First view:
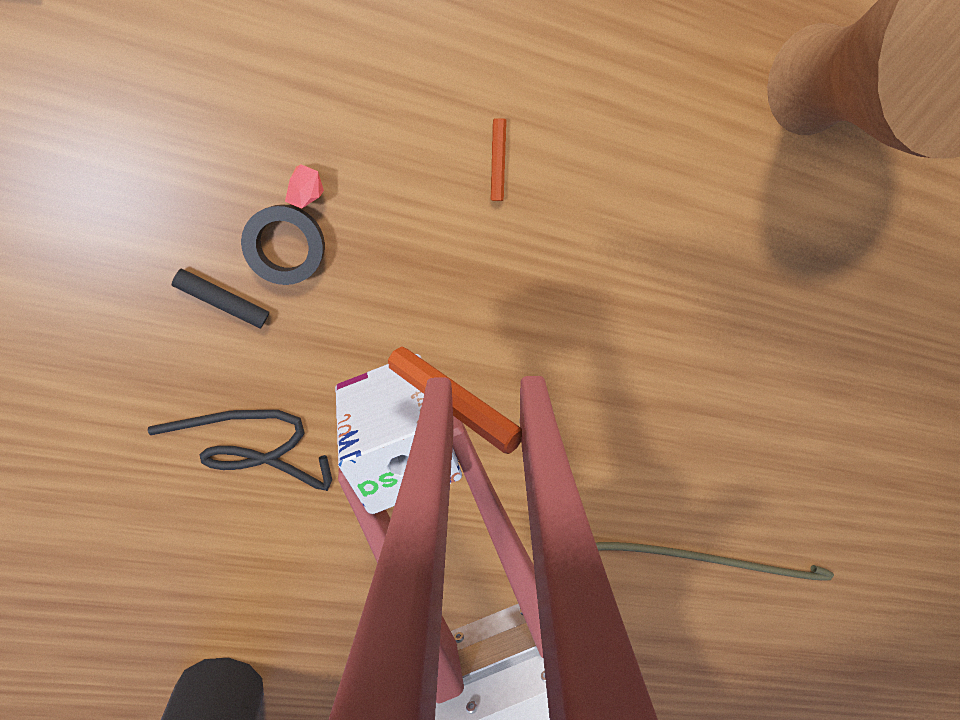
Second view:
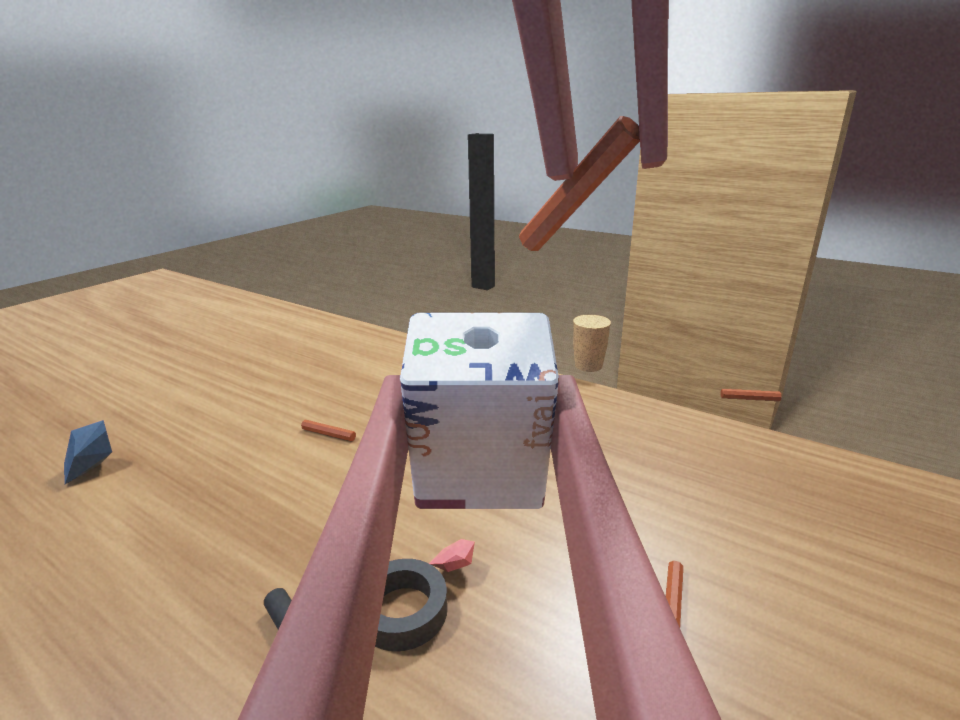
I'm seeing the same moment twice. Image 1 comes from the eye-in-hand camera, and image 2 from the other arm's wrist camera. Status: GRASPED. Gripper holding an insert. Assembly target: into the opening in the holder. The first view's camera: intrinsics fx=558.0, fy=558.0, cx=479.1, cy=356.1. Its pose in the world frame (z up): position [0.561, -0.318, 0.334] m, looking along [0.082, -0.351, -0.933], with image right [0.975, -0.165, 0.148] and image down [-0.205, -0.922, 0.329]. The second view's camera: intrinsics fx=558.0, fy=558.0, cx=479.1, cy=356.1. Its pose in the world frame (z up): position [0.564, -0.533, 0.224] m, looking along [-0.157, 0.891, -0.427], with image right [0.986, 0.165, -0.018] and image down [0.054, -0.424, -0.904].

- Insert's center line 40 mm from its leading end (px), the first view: (503,433)

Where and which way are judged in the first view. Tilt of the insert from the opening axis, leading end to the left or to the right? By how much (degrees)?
Left, 33°

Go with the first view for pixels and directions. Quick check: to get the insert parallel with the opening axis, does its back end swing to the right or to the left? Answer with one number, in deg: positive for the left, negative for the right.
33
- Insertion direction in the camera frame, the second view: [0.00, 0.78, 0.62]

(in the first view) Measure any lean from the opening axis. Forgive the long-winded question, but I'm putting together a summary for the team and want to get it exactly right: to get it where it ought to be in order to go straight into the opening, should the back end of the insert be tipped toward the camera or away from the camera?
Toward

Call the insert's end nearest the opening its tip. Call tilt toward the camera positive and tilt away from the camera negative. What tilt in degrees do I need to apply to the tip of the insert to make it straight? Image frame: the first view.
-12°
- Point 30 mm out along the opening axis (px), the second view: (481,220)

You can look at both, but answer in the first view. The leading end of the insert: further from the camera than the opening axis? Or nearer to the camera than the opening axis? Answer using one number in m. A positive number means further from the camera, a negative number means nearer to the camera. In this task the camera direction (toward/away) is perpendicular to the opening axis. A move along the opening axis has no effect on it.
-0.044
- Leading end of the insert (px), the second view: (528,242)

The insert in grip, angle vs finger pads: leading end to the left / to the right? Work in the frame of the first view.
Left
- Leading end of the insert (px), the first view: (397,357)
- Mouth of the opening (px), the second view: (481,337)
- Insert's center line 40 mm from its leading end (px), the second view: (620,138)
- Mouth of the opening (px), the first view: (401,465)
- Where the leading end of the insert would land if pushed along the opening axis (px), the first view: (395,350)
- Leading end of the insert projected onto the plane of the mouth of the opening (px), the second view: (528,253)
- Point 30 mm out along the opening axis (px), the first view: (414,537)
